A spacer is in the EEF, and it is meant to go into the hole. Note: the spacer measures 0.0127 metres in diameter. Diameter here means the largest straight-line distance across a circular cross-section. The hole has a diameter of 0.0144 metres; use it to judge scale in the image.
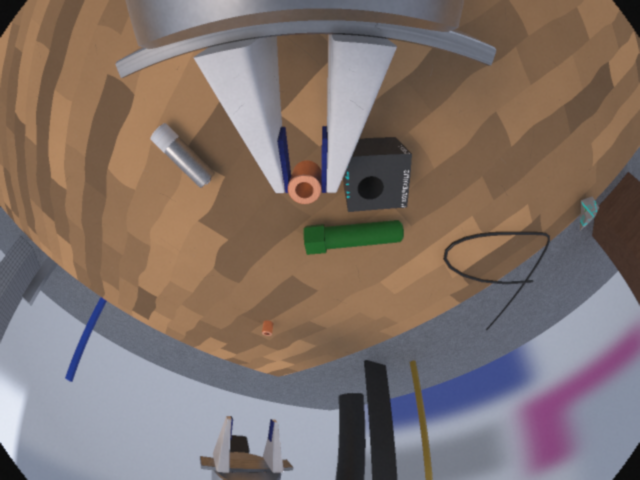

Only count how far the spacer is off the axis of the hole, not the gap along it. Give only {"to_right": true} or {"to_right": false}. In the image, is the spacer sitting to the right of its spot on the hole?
{"to_right": false}
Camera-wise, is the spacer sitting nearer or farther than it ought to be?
nearer
